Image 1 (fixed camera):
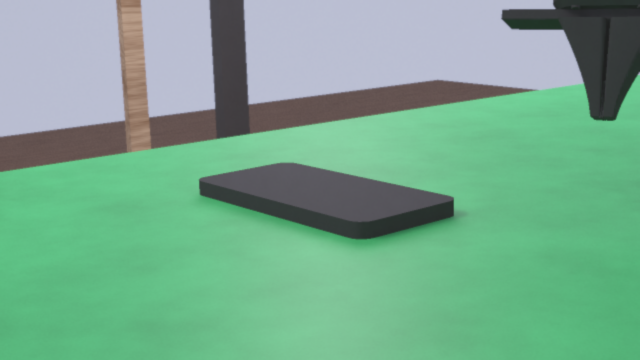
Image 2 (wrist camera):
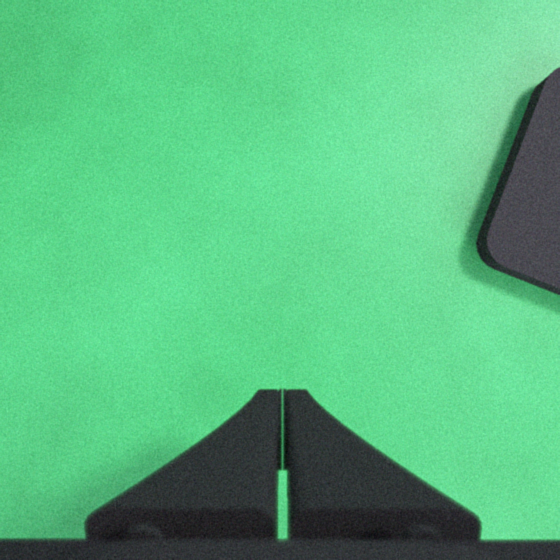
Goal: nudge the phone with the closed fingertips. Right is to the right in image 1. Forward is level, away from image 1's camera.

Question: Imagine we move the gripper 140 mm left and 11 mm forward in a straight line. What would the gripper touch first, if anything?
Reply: Nothing
